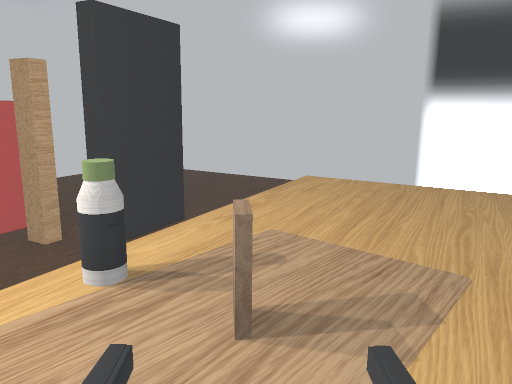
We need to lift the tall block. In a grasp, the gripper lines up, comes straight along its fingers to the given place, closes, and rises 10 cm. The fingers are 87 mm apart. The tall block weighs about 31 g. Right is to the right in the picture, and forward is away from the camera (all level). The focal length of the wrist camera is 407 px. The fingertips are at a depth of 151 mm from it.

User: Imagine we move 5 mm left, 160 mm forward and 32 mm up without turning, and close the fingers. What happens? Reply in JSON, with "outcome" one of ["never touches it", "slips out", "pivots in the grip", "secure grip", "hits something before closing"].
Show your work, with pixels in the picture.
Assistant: Open fingertips: (188, 188) and (305, 189)
Their height above the table: 105 mm
Way in: clear.
Between the pads: nothing. They close 7 mm to the side of it.
Answer: {"outcome": "never touches it"}
